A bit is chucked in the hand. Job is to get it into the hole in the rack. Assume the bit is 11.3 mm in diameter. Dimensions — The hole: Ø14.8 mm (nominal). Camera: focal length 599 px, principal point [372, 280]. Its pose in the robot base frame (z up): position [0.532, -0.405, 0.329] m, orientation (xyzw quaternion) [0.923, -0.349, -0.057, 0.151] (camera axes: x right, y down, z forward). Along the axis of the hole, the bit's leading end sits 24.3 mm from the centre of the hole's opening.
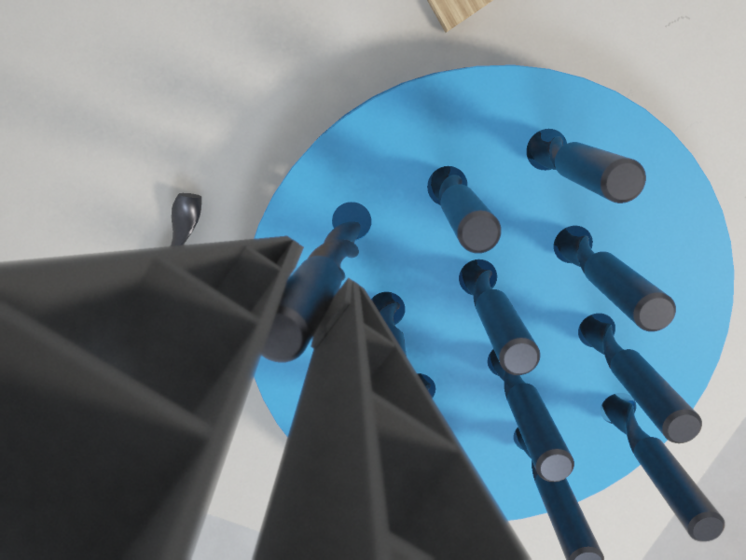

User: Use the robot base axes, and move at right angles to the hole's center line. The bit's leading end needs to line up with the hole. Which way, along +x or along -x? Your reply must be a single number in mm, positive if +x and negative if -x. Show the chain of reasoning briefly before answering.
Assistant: Move right ≈ 0.0 mm, along [0.75, -0.66, 0.00]
Move down in the image ≈ 0.6 mm, along [-0.66, -0.75, 0.00]
x: 0.0 × 0.75 + 0.6 × -0.66 = -0.4 mm
Answer: -0.4
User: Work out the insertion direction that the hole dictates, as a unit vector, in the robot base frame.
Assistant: [0.00, 0.00, -1.00]
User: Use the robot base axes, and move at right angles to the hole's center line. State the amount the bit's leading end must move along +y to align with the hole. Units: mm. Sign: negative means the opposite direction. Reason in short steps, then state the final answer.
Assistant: Move right ≈ 0.0 mm, along [0.75, -0.66, 0.00]
Move down in the image ≈ 0.6 mm, along [-0.66, -0.75, 0.00]
y: 0.0 × -0.66 + 0.6 × -0.75 = -0.4 mm
Answer: -0.4
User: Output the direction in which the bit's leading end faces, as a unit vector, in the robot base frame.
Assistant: [0.04, -0.11, -0.99]
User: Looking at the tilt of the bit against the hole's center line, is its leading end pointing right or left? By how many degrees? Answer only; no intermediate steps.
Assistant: 6° right
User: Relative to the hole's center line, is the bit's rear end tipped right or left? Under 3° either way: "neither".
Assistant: Left
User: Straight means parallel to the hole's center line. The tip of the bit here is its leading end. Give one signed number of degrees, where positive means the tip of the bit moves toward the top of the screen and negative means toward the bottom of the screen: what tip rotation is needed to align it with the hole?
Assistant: 3
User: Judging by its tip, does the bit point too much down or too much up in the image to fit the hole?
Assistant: down
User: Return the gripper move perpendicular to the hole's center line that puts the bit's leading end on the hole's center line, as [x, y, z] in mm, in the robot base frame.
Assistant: [-0.4, -0.5, 0.0]
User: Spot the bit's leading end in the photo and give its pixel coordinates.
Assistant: [349, 236]
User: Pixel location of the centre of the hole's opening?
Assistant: [351, 221]
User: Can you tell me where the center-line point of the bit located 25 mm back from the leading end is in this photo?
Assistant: [337, 252]
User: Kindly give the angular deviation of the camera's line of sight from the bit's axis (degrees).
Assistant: 14
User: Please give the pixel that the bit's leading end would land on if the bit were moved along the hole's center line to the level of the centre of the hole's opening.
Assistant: [351, 219]
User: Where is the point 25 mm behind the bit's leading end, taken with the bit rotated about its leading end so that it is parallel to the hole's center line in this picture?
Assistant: [346, 257]
